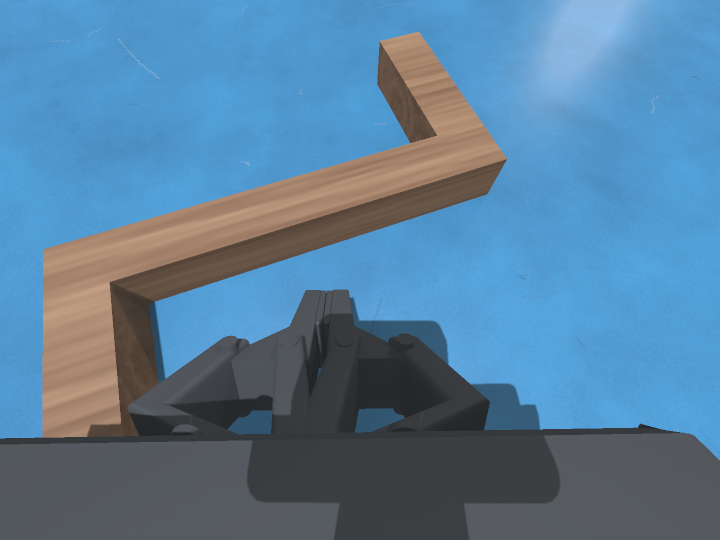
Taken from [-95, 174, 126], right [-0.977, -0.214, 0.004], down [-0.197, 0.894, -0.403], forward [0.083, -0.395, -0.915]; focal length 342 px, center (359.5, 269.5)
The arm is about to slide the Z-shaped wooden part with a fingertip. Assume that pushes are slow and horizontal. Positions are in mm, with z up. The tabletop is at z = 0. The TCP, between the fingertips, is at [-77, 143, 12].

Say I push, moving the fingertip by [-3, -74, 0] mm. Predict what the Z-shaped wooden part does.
It slides, and turns counterclockwise by about 15° (seen from above).
